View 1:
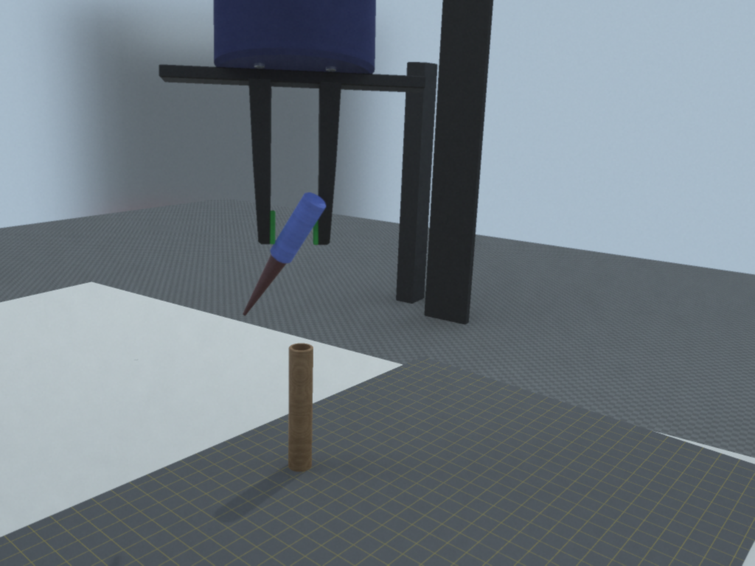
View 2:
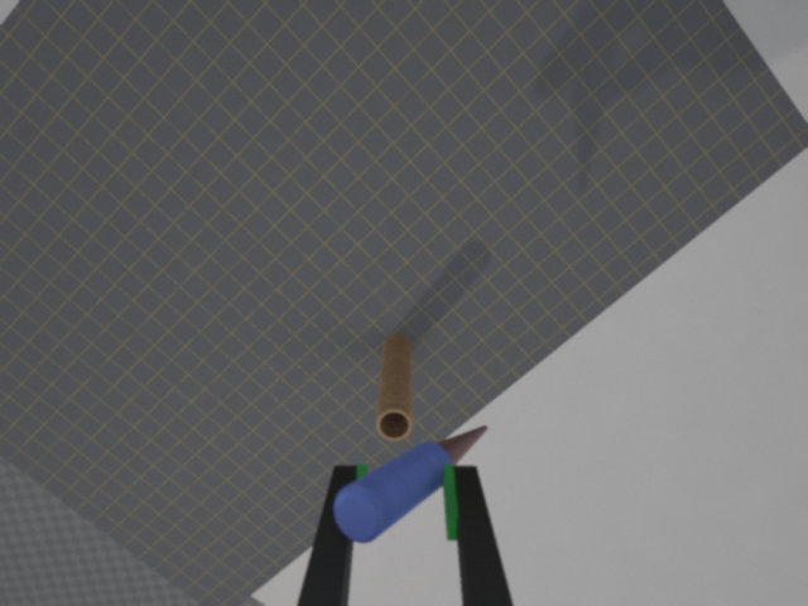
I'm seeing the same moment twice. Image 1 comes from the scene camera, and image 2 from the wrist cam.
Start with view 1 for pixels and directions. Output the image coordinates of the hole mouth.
[301, 347]

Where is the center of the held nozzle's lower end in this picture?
[244, 314]

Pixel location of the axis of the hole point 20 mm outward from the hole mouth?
[301, 313]

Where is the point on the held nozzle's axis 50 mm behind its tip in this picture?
[289, 242]

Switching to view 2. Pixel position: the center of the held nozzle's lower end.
[485, 428]

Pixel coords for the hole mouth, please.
[394, 425]

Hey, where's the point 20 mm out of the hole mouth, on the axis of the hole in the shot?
[393, 455]

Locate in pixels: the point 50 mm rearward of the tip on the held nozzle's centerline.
[415, 474]

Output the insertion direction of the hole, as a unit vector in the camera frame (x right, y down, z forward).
[0.00, -0.31, 0.95]

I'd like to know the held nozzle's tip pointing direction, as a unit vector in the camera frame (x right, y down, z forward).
[0.47, -0.03, 0.88]

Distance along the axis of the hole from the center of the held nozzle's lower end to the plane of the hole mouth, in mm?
23.6 mm

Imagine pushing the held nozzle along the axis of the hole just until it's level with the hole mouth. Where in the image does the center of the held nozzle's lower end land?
[476, 394]

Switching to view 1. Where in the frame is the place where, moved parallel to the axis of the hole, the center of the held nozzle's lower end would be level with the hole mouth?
[244, 355]

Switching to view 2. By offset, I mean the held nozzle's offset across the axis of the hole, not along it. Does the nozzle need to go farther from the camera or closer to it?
Farther from the camera, by 9.8 mm.

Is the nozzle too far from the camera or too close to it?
Too close to the camera, by 9.8 mm.

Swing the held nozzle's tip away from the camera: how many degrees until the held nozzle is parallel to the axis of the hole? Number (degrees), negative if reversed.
-19

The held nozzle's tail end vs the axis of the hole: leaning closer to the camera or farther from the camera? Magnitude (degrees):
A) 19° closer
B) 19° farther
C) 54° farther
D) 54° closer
A

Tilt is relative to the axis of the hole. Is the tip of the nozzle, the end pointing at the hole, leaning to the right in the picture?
Yes

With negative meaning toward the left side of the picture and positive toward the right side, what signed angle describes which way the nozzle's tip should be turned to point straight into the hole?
-27°

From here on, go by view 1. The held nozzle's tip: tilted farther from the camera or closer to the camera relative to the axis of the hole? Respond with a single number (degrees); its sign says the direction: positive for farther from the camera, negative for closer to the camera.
17

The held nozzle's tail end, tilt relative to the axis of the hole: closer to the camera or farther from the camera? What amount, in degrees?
Closer, 17°
